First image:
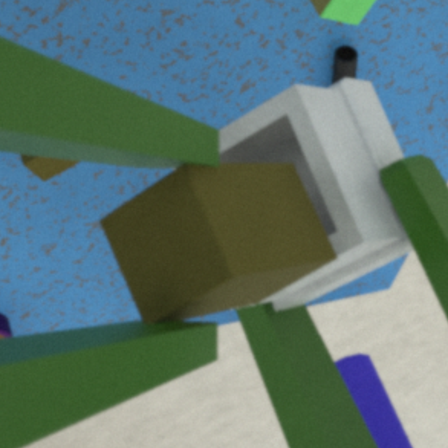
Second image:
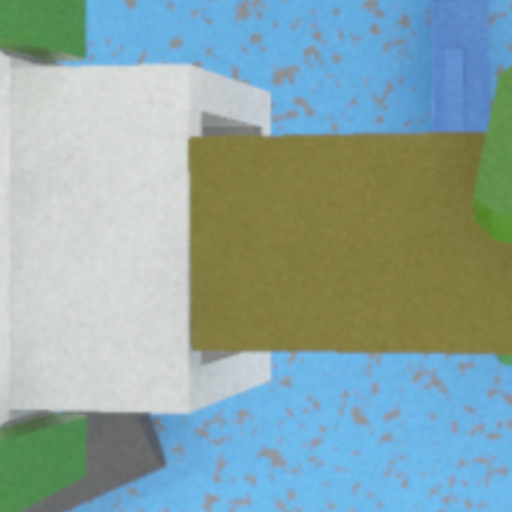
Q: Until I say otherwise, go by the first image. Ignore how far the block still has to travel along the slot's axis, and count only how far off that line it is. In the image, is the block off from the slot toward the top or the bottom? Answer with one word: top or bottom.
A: bottom

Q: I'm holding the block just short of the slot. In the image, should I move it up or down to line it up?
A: up

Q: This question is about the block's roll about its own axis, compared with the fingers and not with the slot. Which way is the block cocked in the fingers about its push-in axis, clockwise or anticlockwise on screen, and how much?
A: anticlockwise, 26.8°

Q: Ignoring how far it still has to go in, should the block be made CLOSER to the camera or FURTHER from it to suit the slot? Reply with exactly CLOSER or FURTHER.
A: FURTHER

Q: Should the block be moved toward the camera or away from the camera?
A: away from the camera

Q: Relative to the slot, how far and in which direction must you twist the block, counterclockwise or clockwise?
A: Twist it 2.2° clockwise.

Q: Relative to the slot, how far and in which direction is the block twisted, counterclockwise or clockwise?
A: It's twisted 2.2° counterclockwise.
